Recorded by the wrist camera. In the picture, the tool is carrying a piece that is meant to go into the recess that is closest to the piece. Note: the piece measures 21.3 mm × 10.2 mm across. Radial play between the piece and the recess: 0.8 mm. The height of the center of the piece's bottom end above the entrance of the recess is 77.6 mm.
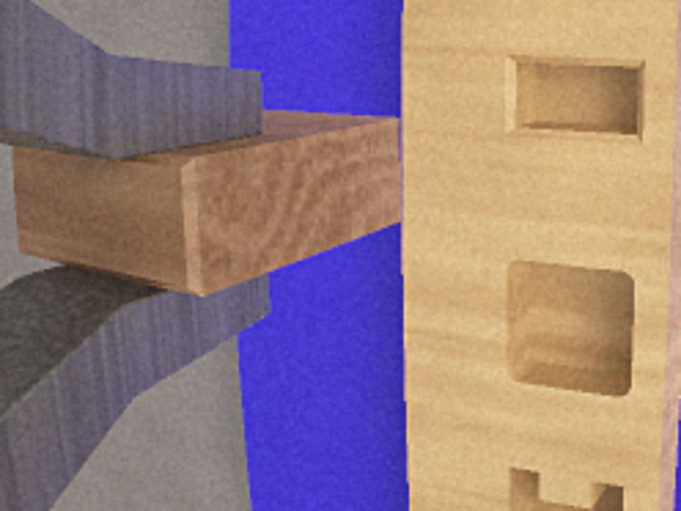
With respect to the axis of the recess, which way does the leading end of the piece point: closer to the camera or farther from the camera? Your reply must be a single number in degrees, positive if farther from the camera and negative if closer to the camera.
0.0
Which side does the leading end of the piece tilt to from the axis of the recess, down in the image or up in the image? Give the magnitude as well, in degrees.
0.0°
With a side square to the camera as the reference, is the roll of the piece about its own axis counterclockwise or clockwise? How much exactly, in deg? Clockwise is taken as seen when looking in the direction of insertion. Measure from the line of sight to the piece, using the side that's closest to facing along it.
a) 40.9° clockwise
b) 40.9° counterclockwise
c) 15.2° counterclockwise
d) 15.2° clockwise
d
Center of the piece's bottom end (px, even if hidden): [314, 160]
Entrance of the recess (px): [572, 98]
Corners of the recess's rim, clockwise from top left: [513, 63], [636, 67], [635, 135], [512, 128]
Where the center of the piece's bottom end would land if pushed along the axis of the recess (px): [567, 98]
